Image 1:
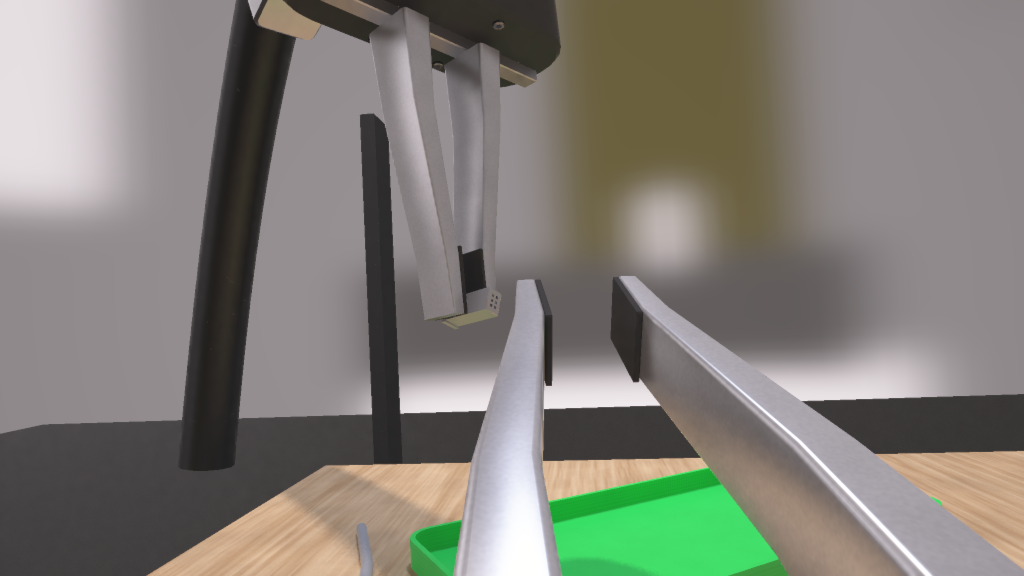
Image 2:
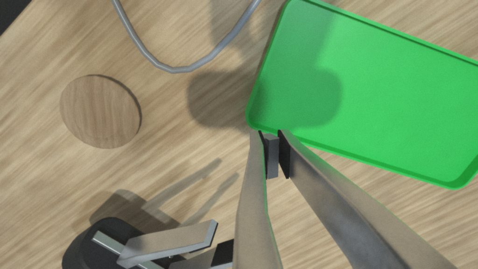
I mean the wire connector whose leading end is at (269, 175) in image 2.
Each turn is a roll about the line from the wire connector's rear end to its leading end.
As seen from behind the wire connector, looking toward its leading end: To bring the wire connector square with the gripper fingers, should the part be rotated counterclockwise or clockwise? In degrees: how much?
23° clockwise

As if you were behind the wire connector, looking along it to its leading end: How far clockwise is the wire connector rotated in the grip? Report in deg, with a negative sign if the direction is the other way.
-23

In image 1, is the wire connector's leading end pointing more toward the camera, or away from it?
Toward
